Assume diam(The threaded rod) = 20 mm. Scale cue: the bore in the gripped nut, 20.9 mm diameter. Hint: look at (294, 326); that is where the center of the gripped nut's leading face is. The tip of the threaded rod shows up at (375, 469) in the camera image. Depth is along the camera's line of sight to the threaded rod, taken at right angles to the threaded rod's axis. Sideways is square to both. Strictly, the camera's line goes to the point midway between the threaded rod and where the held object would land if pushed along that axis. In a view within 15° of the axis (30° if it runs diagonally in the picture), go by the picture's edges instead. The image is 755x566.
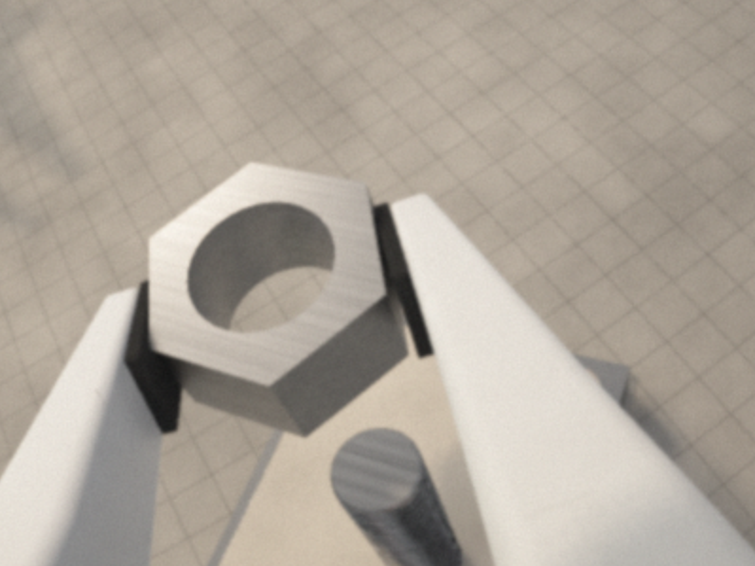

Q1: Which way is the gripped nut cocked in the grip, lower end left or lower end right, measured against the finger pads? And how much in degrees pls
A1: 0°

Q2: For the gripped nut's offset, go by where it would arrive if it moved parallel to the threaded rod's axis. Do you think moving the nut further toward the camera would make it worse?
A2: Yes

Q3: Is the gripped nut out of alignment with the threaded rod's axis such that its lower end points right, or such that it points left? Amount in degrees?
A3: 0°

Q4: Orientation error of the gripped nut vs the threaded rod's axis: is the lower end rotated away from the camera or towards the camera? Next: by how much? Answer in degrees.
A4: 0°

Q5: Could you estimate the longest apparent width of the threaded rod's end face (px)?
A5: 89 px

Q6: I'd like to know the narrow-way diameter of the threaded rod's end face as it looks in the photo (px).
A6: 79 px

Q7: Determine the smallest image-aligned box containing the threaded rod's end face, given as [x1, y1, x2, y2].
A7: [332, 429, 418, 510]

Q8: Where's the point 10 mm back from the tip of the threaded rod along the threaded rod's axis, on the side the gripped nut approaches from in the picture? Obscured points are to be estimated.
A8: (364, 450)

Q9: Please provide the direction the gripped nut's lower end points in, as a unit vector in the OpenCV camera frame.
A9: [0.32, 0.60, 0.73]

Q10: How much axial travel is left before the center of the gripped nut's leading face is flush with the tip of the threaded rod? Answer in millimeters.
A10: 61.6 mm

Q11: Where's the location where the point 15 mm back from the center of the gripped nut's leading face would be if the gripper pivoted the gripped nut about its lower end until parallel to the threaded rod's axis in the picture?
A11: (264, 271)

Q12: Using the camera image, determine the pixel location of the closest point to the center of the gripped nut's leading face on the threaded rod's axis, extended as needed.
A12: (290, 319)

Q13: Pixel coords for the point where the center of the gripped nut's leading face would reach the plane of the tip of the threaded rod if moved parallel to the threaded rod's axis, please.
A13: (378, 474)

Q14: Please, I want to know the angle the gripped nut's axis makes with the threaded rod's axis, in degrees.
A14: 1°
